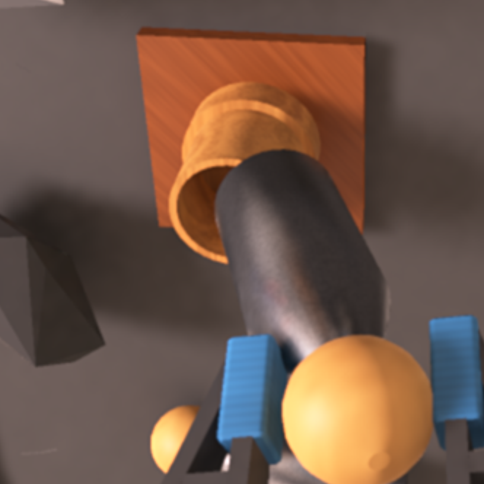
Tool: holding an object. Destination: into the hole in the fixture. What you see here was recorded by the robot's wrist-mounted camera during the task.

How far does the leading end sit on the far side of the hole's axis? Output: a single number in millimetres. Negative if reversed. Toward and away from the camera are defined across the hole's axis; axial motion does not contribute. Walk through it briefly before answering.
Leading end at (276, 204), hole at (231, 213)
Gap along the axis ≈ 18.2 mm
Pushed straight in, it lands at (290, 152)
Its miss has a component of 75.7 px toward the camera
Scale that way ≈ 4.48 px/mm
Offset = 75.7 / 4.48 = 16.9 mm
Final answer: -16.9
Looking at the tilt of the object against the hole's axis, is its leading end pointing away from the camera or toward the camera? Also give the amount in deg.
Away, 10°
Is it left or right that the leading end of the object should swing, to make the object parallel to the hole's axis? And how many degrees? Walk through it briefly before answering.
Leading end at (276, 204)
50 mm back along its center line: (346, 378)
If it were straight, that would be at (219, 408)
The difference has a component of 110.4 px right
At about 7.75 px/mm, that's 110.4 / 7.75 = 14.2 mm
Its back end leans asin(14.2 / 50) = 16° that way, so its leading end points left
Final answer: Right, 16°
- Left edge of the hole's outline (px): (177, 196)
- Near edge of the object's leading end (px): (290, 151)
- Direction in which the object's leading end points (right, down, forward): [-0.29, -0.47, 0.83]
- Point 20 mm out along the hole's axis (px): (210, 273)
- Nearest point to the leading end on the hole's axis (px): (212, 267)
